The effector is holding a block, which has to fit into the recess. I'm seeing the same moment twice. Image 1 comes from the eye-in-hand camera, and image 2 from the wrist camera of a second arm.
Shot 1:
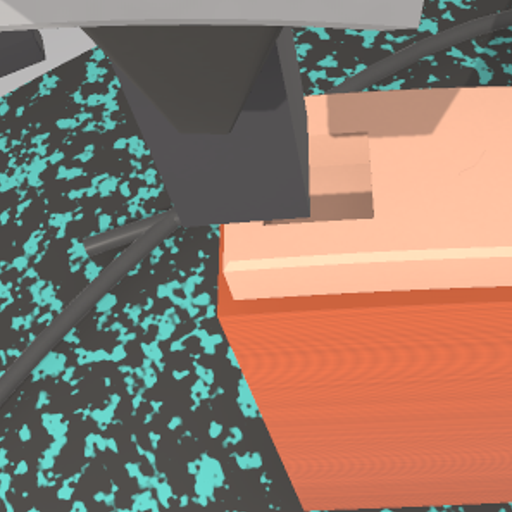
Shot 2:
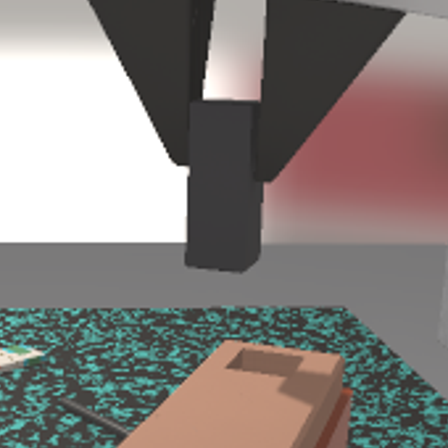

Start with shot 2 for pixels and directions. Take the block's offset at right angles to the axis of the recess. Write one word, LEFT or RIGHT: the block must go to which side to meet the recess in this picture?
RIGHT
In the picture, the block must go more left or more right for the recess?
More right
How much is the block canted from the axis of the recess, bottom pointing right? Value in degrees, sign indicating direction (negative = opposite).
-0.1
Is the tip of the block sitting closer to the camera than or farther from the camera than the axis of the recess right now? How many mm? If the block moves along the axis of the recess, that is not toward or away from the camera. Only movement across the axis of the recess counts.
9.4 mm farther
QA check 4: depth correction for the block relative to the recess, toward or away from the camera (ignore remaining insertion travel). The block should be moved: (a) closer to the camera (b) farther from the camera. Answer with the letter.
a
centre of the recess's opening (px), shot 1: (317, 176)
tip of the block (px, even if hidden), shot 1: (247, 173)
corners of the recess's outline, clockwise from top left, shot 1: (263, 139), (368, 131), (374, 218), (263, 225)
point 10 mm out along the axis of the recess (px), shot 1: (309, 133)
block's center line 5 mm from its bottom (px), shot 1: (240, 147)
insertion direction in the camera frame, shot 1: [0.13, 0.30, 0.94]
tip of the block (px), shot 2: (223, 264)
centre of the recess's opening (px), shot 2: (266, 362)
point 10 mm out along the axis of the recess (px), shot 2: (269, 320)
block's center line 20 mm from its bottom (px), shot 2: (226, 178)
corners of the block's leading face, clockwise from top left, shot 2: (187, 267), (204, 256), (256, 261), (242, 273)
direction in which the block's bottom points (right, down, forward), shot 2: [-0.02, 0.97, 0.23]
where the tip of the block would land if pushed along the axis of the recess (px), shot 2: (218, 346)
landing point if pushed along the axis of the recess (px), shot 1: (272, 259)
